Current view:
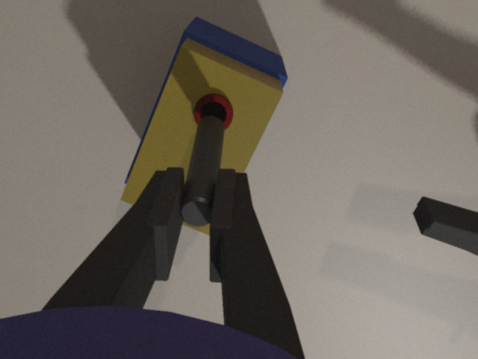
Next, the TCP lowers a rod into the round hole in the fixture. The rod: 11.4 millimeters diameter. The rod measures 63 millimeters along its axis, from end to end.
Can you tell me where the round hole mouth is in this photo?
[213, 114]

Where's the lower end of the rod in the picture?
[211, 127]

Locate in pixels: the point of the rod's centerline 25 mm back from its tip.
[206, 155]

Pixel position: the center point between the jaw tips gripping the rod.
[201, 191]

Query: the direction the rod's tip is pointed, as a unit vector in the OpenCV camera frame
[0.02, -0.51, 0.86]

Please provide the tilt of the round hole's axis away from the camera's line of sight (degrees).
17

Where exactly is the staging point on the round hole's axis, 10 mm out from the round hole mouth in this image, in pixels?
[211, 121]

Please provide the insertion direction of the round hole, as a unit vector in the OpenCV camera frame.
[0.02, -0.40, 0.92]

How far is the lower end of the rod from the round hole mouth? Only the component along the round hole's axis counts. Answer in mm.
8.7 mm

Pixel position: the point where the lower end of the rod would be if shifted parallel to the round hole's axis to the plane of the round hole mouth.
[212, 121]

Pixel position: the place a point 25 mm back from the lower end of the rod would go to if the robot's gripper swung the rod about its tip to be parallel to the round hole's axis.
[206, 148]

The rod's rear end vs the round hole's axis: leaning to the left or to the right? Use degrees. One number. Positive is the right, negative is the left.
2

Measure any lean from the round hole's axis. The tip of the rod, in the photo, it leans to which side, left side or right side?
left

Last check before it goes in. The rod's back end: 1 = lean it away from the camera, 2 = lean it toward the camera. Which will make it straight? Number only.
2

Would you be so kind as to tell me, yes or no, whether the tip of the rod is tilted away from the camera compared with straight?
No

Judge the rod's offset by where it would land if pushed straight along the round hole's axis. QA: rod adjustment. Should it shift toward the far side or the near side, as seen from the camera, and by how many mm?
Near side, 3.0 mm
